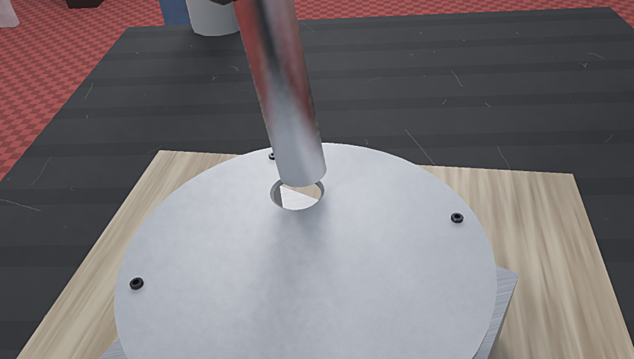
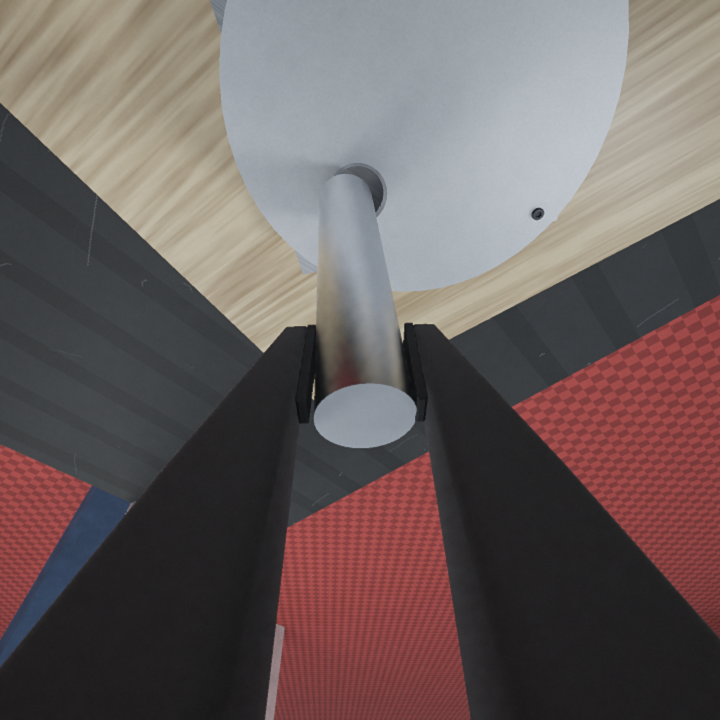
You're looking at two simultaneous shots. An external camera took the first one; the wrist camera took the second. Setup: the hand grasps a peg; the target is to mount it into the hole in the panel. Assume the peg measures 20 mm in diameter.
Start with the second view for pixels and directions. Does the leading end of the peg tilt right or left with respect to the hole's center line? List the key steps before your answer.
Leading end at (345, 201)
50 mm back along its center line: (352, 273)
If it were straight, that would be at (342, 257)
The difference has a component of 10.0 px right
At about 3.55 px/mm, that's 10.0 / 3.55 = 2.8 mm
Its tail end leans asin(2.8 / 50) = 3° that way, so its leading end points left
Answer: Left

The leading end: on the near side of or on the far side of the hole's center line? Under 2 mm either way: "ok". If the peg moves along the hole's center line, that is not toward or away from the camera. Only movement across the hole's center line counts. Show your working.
The second view: leading end at (345, 201), hole at (357, 195)
The first view: leading end at (303, 172), hole at (297, 191)
Let g be the gap along the axis, d the offset away from the second view's camera, and s the offset to the right in the second view
s ≈ -4.5 mm
In the second view it looks 2.2 mm out along the axis: 0.28 g + 0.96 d + 0.05 s = 2.2
In the first view it looks 7.6 mm out along the axis: 0.76 g + 0.52 d - 0.4 s = 7.6
Solving: g = 7.4 mm, d = 0.4 mm
Answer: ok

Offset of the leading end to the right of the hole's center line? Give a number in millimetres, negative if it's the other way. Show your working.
Leading end at (345, 201), hole at (357, 195)
Gap along the axis ≈ 7.5 mm
Pushed straight in, it lands at (346, 195)
Its miss has a component of 11.6 px left
Scale that way ≈ 2.57 px/mm
Offset = 11.6 / 2.57 = 4.5 mm
Answer: -4.5

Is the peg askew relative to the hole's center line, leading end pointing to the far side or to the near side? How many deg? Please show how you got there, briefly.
If it were straight, the peg would be seen about 17° from end-on
It's seen about 23° from end-on
Its tail end leans 23 - 17 = 6° to the far side, so its leading end points to the near side
Answer: Near side, 6 degrees
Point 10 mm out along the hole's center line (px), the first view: (295, 172)
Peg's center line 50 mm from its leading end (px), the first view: (277, 62)
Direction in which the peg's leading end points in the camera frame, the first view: [0.17, 0.78, 0.61]
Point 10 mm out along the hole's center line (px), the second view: (357, 203)
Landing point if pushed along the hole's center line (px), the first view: (304, 185)
